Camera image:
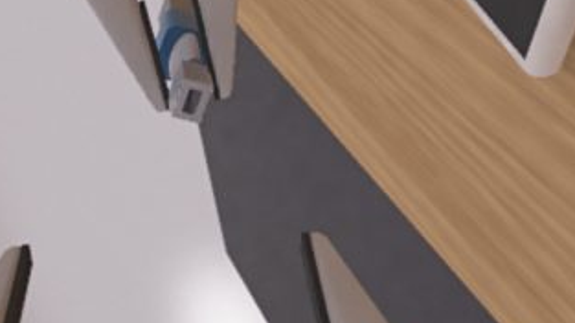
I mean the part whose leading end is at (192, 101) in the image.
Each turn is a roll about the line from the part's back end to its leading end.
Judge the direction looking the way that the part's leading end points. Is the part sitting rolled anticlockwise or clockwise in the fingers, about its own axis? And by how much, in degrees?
31° anticlockwise
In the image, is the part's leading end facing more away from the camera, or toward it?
Toward
